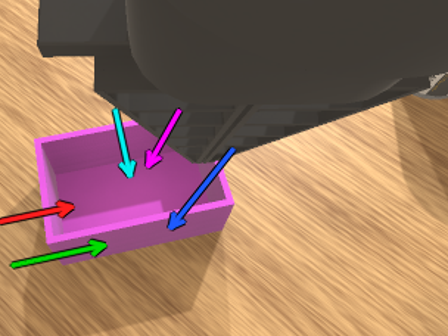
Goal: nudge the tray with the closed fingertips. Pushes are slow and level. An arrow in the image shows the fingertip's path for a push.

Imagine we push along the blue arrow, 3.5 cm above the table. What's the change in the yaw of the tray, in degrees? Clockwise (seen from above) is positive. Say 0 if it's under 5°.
36
